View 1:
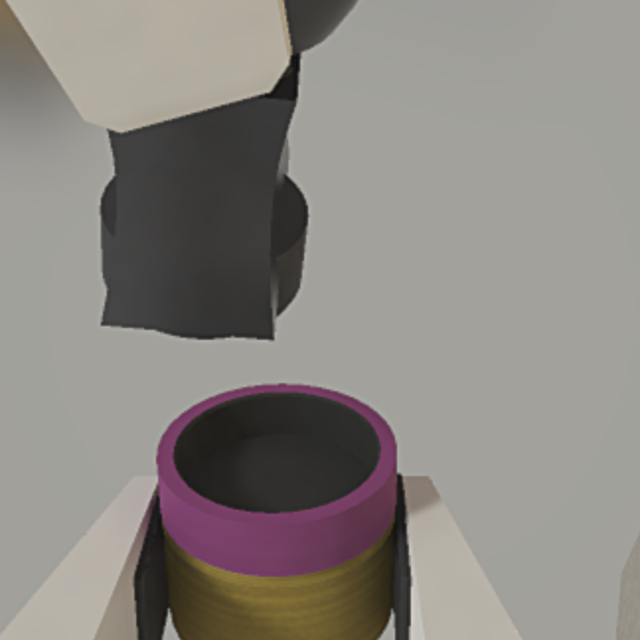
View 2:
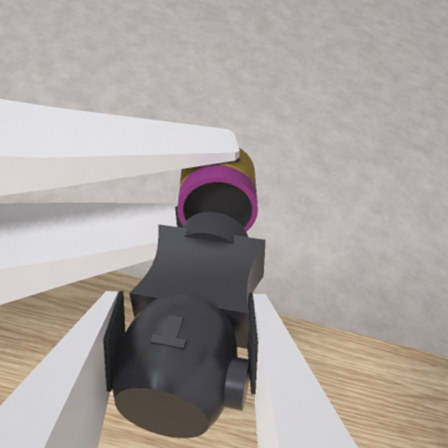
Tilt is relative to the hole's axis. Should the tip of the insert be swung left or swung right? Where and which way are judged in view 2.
It should be swung left.
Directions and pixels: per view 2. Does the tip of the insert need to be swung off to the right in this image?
No.
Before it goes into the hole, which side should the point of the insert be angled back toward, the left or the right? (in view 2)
It should be angled back toward the left.
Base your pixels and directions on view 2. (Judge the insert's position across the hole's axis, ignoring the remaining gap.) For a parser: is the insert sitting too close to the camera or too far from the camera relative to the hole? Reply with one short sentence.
It is too close to the camera.
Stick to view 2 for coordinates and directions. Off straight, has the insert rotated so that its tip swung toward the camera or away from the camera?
Toward the camera
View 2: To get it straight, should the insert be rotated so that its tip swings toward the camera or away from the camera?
Away from the camera
